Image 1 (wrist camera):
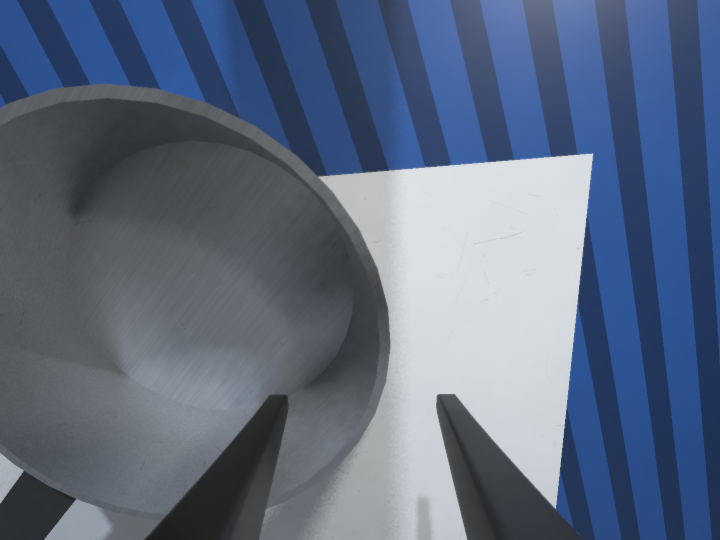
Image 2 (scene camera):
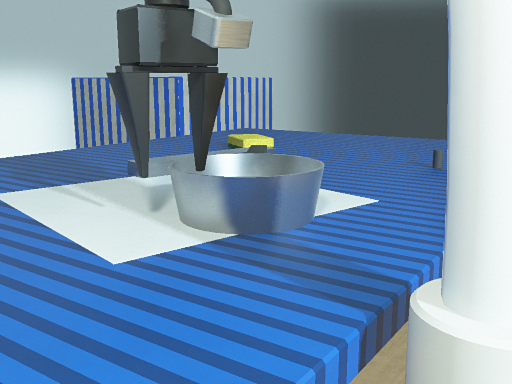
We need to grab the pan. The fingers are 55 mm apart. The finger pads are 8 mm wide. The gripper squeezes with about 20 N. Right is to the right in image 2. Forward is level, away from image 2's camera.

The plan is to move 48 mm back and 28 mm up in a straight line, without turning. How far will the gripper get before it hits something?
All the way
